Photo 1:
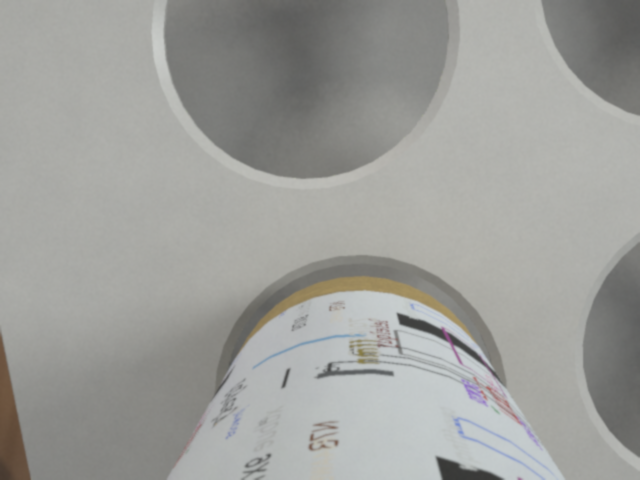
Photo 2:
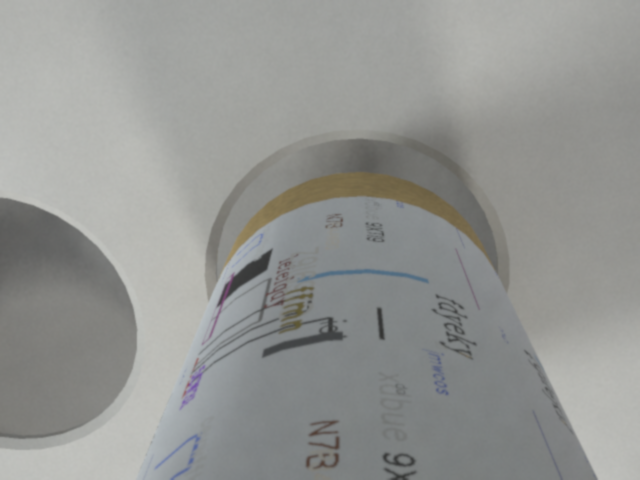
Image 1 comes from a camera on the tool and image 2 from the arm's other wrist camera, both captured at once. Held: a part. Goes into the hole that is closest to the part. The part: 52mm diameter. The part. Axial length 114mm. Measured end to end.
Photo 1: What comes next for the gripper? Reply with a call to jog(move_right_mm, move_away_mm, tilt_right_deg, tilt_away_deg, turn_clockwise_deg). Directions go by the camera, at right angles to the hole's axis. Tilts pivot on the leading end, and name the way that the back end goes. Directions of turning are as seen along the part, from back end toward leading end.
jog(0.0, 1.5, 0, 0, 0)
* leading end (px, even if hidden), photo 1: (359, 402)
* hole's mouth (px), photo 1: (359, 399)
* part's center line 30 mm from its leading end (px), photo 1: (361, 466)
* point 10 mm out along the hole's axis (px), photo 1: (360, 416)
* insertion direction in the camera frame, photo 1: [0.04, -0.12, 0.99]
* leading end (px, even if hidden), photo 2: (356, 299)
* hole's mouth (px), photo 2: (356, 280)
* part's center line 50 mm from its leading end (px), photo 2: (361, 463)
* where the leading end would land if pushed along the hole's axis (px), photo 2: (356, 286)
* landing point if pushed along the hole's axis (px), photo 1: (359, 392)
